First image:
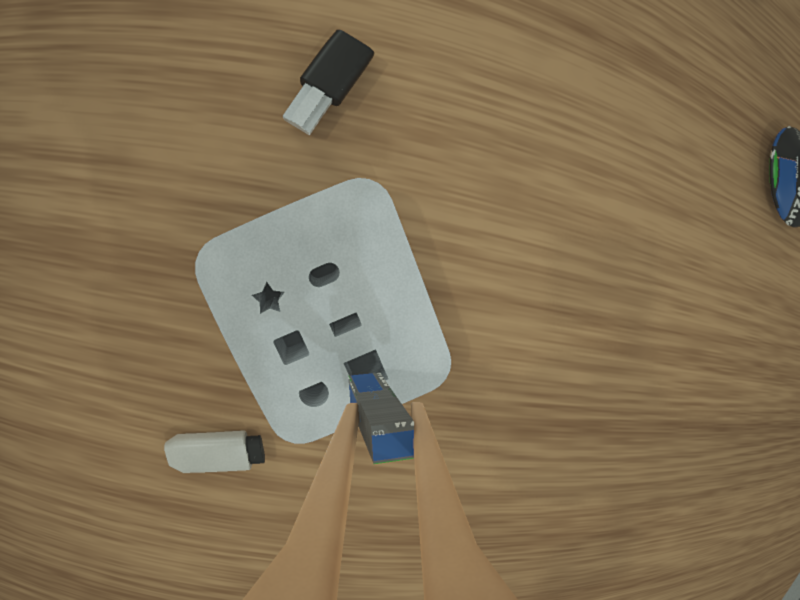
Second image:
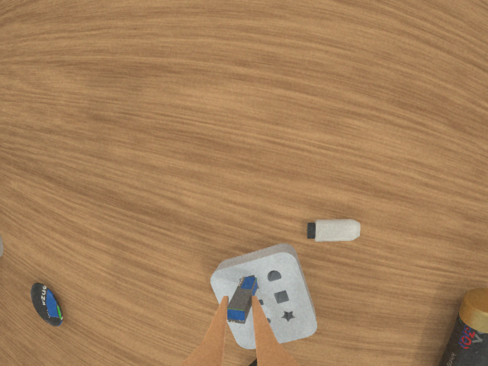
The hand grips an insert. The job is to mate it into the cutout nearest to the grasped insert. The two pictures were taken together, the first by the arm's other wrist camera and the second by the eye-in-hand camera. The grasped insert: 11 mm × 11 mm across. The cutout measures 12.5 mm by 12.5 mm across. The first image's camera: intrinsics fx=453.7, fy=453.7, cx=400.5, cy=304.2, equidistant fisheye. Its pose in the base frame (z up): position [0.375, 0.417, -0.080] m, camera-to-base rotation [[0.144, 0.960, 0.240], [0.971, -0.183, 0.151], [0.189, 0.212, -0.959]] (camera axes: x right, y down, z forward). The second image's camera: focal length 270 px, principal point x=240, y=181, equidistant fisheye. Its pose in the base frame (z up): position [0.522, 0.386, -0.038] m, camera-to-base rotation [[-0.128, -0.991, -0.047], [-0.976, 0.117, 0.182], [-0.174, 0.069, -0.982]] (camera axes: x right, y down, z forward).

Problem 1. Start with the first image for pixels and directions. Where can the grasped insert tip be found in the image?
x=365, y=389

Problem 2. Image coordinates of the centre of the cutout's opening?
x=366, y=371

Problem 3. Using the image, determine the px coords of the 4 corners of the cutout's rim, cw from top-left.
x=343, y=363, x=375, y=349, x=388, y=379, x=356, y=392

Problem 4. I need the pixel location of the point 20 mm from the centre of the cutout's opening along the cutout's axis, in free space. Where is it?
x=373, y=393

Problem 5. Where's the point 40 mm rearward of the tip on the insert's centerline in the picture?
x=390, y=437

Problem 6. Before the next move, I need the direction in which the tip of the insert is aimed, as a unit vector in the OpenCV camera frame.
[-0.24, -0.14, 0.96]

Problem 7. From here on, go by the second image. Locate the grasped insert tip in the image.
x=249, y=283

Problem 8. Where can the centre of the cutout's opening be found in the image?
x=249, y=283

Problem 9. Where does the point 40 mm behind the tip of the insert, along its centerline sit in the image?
x=237, y=313

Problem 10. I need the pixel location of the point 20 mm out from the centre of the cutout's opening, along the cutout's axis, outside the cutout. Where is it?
x=245, y=295

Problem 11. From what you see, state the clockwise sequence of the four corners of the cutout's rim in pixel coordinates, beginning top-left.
x=239, y=278, x=254, y=274, x=259, y=288, x=244, y=292

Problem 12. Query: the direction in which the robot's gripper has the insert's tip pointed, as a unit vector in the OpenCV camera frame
[0.23, -0.13, 0.96]

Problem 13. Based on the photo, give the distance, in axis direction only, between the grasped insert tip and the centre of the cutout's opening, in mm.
7.4 mm

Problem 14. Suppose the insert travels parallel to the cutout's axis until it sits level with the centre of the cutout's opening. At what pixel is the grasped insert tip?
x=251, y=279

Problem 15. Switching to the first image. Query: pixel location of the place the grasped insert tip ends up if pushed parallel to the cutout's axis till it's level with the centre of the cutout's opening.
x=362, y=381

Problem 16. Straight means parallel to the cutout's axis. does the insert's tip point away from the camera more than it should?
yes

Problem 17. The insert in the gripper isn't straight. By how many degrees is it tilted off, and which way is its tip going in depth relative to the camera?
3°, tip away from the camera

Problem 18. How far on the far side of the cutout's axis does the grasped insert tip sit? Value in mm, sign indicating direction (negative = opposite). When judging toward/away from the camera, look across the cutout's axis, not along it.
3.3

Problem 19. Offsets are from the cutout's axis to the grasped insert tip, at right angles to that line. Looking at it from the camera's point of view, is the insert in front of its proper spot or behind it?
behind

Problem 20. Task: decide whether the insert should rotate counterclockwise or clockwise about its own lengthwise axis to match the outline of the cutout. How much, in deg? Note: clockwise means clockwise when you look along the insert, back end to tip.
Counterclockwise, 20 deg

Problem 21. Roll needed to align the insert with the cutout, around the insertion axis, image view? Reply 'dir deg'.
ccw 20

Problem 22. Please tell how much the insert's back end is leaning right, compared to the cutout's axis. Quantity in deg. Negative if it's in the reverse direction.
4
